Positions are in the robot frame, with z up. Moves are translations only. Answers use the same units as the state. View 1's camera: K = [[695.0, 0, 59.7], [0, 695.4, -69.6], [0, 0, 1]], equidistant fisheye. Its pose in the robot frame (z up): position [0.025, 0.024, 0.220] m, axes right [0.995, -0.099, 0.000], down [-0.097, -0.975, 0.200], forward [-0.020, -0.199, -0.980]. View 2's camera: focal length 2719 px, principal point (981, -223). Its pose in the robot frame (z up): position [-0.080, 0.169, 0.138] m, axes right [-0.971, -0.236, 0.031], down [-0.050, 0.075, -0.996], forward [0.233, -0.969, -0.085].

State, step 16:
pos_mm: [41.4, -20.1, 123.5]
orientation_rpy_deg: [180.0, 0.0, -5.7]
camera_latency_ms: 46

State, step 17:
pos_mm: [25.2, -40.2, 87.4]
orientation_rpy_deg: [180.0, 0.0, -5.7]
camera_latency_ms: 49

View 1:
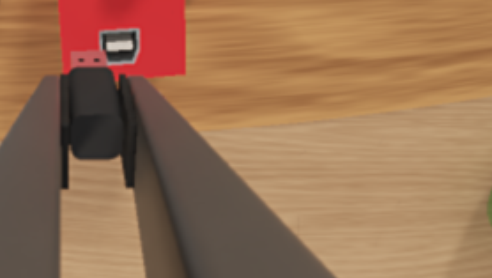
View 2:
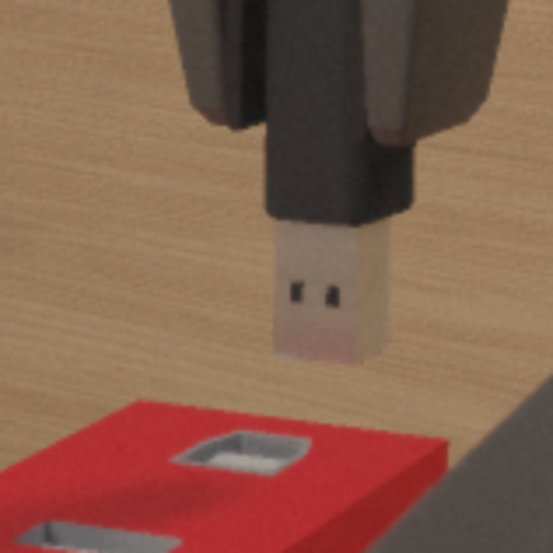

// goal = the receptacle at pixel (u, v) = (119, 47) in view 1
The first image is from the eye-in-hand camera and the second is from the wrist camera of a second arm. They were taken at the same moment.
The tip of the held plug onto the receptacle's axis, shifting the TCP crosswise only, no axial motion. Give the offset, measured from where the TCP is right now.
[8.4, -0.2, 0.0]
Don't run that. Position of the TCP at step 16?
[41.4, -20.1, 123.5]
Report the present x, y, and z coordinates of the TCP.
[25.2, -40.2, 87.4]
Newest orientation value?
[180.0, 0.0, -5.7]
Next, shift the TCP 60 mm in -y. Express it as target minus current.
[0.0, -60.0, 0.0]
